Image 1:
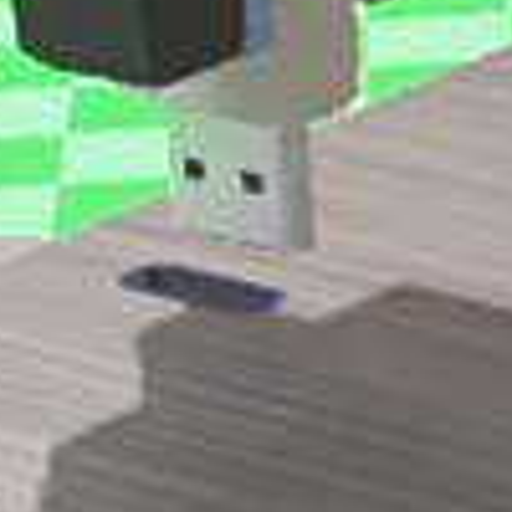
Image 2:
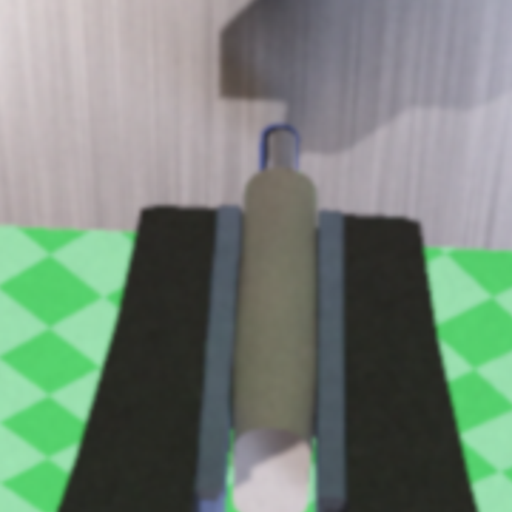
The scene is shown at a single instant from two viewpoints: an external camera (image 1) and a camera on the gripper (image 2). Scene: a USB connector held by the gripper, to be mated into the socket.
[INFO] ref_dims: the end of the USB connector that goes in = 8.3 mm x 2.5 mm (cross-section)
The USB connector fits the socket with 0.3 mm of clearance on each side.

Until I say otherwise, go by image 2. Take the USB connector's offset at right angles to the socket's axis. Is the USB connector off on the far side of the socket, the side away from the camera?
No
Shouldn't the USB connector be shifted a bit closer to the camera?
No
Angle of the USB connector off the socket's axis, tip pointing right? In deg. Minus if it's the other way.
0
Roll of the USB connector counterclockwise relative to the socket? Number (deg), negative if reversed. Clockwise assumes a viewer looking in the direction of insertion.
0
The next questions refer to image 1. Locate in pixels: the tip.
[246, 235]
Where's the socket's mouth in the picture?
[202, 289]
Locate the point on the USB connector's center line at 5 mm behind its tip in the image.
[238, 133]
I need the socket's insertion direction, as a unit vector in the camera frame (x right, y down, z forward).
[0.07, 0.90, 0.42]
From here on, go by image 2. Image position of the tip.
[281, 160]
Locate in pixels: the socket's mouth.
[278, 160]
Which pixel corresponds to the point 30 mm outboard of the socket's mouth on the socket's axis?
[268, 438]
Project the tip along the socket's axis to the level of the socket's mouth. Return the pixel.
[282, 133]
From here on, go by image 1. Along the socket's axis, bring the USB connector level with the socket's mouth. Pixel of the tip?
[252, 304]
